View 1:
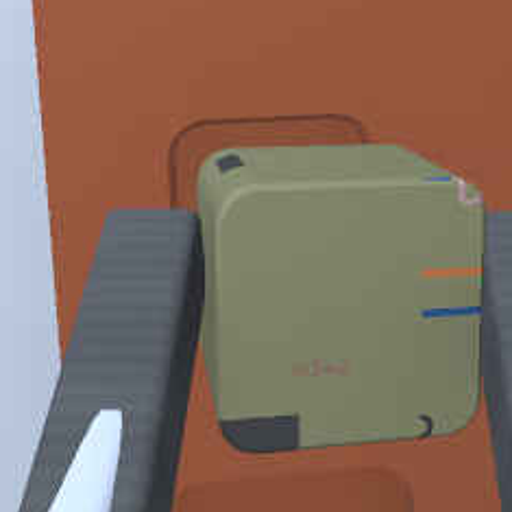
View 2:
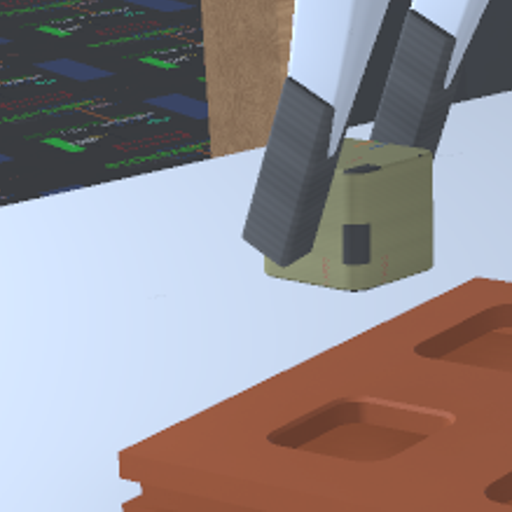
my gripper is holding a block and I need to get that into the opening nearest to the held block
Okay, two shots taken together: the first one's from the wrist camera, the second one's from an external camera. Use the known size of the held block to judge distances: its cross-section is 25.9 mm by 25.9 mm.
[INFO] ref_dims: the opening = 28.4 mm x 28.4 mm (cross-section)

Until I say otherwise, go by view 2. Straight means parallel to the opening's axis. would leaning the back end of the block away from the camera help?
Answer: no
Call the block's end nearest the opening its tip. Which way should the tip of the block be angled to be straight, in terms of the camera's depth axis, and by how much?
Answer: Away from the camera, 3°
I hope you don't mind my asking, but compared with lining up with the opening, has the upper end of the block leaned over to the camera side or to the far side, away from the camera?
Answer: Far side
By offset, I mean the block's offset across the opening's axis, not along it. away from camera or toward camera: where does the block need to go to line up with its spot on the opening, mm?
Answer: toward camera, 2.8 mm
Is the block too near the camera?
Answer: No
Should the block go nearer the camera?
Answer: Yes
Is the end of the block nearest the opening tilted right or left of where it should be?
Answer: left
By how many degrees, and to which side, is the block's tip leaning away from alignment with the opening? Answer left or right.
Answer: 3 degrees, left
